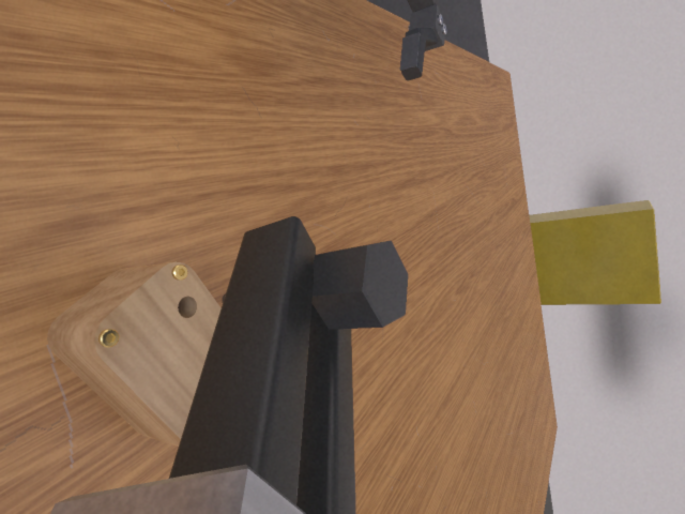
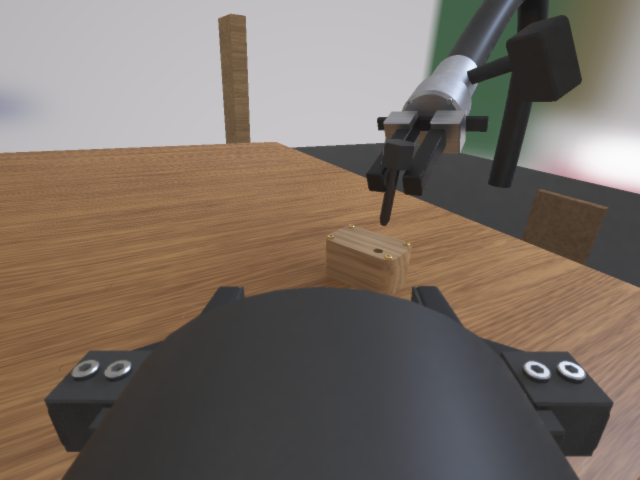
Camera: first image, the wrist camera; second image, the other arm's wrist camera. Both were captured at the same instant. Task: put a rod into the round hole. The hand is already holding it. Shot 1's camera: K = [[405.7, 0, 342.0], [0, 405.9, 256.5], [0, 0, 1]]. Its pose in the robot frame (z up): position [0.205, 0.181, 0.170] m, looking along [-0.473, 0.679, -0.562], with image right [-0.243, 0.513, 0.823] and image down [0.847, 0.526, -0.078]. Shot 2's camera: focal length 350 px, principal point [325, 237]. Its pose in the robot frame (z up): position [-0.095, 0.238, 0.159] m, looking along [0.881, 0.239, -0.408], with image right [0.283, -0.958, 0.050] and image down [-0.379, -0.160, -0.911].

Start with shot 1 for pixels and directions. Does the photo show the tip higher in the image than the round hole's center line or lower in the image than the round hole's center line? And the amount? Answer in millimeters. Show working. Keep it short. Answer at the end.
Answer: Tip at [227, 300], round hole at [187, 307]
Gap along the axis ≈ 23.8 mm
Pushed straight in, it lands at [185, 301]
Its miss has a component of 5.9 px up in the image
Scale that way ≈ 2.68 px/mm
Offset = 5.9 / 2.68 = 2.2 mm
=> 2.2 mm higher

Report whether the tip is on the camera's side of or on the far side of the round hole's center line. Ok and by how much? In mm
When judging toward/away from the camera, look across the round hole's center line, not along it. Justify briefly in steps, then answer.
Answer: Shot 1: tip at [227, 300], round hole at [187, 307]
Shot 2: tip at [383, 224], round hole at [378, 250]
Let g be the gap along the axis, d the offset away from shot 1's camera, and s the offset downward in shot 1
s ≈ -2.2 mm
In shot 1 it looks 12.7 mm out along the axis: 0.57 g + 0.82 d + 0.01 s = 12.7
In shot 2 it looks 20.8 mm out along the axis: 0.9 g - 0.16 d + 0.4 s = 20.8
Solving: g = 23.9 mm, d = -1.1 mm
=> 1.1 mm to the camera's side

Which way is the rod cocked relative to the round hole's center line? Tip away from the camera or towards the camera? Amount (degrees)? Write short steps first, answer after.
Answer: If it were straight, the rod would be seen about 40° from end-on
It's seen about 37° from end-on
Its tail end leans 40 - 37 = 3° towards the camera, so its tip points away from the camera
=> 3° away
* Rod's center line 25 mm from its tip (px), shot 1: [279, 294]
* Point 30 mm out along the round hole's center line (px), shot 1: [242, 306]
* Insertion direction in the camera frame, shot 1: [-0.82, 0.08, 0.56]
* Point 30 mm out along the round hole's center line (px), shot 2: [382, 216]
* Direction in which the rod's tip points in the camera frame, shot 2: [-0.10, 0.89, 0.45]
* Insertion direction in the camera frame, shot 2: [-0.05, 0.91, 0.41]
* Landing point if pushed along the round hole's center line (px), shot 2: [380, 252]

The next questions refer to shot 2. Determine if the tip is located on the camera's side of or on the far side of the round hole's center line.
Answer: Camera's side

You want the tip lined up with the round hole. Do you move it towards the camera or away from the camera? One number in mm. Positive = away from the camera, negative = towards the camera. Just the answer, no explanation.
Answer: 1.7

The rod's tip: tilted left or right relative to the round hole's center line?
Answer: Left

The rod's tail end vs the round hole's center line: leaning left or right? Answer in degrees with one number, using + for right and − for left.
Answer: 3
